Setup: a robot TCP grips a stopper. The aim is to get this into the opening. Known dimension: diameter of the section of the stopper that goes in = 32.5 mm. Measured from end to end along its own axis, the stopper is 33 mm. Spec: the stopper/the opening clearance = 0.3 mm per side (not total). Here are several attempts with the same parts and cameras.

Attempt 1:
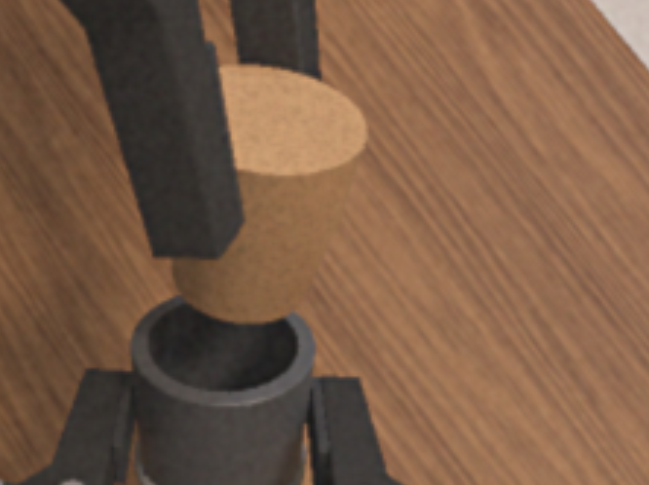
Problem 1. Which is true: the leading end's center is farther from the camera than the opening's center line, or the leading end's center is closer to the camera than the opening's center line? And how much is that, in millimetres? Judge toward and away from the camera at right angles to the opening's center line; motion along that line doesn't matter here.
2 mm closer
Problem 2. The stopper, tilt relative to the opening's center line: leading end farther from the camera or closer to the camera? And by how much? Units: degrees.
4° farther

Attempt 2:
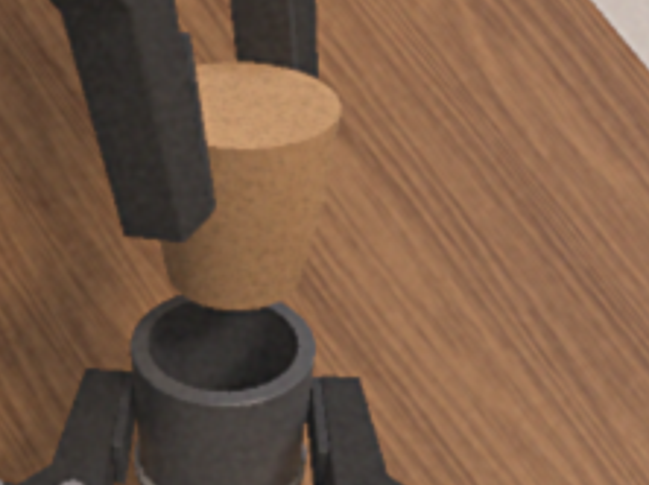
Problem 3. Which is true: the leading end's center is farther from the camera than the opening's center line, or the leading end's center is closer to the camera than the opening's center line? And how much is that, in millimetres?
1 mm farther
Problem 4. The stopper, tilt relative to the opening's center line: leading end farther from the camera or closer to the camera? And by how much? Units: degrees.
0°

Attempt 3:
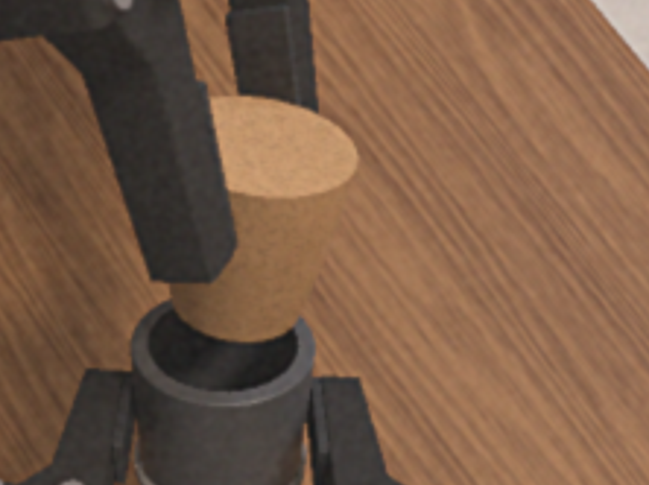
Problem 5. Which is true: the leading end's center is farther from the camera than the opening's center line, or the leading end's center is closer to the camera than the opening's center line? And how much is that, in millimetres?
1 mm closer
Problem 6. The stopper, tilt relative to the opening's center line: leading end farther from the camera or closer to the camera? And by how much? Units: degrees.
2° farther

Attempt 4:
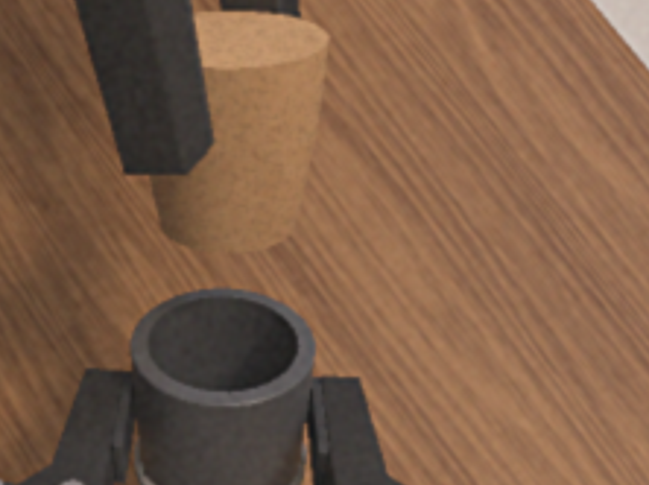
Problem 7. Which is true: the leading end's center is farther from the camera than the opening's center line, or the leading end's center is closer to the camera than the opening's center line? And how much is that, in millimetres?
7 mm farther
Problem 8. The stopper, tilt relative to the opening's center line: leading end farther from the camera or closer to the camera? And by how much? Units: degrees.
4° closer

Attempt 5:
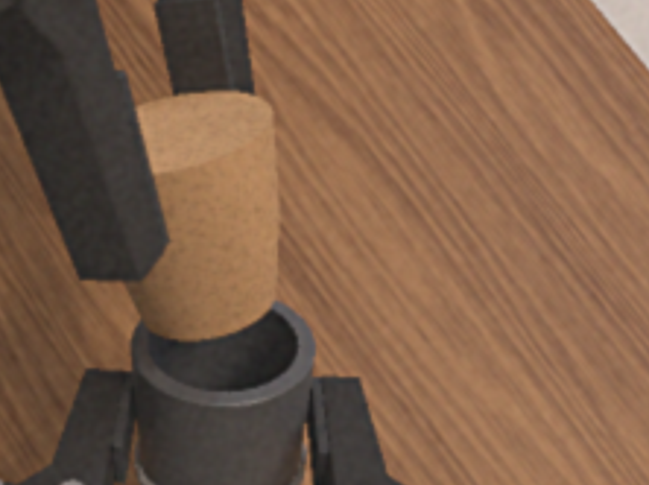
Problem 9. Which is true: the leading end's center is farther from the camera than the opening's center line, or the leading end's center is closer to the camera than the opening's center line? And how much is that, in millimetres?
6 mm closer
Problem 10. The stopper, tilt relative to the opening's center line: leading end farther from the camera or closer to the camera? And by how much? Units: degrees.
4° closer

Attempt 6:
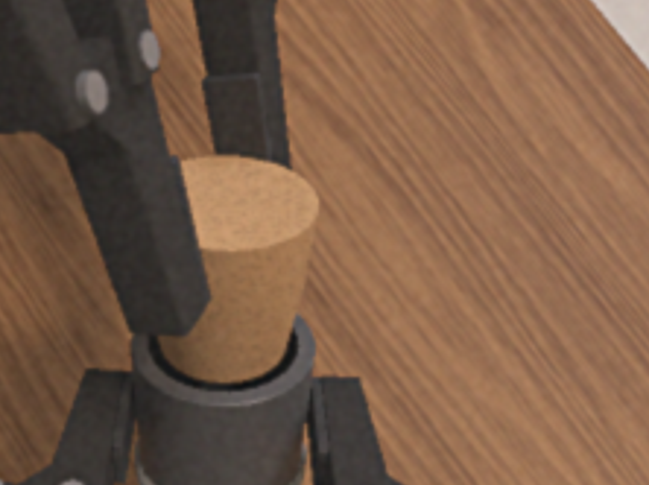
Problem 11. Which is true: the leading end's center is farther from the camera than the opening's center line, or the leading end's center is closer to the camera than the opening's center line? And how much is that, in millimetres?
0 mm
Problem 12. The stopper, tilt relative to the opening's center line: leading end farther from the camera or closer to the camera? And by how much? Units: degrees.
0°

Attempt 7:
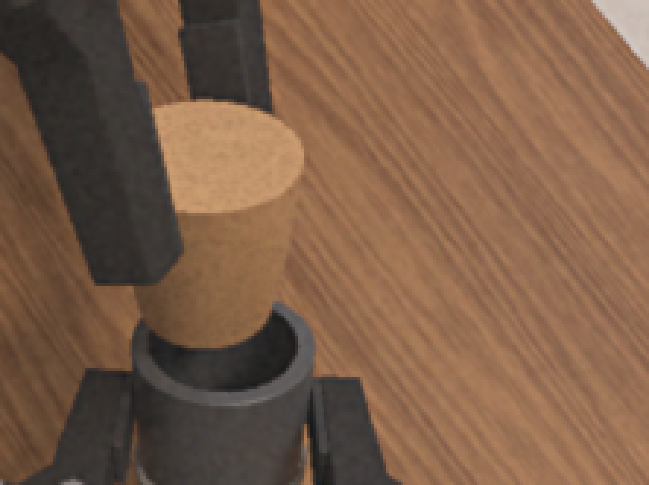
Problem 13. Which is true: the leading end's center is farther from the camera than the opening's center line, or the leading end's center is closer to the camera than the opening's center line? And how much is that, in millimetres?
1 mm closer
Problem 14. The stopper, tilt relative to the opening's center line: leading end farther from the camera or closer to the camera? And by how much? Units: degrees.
5° farther
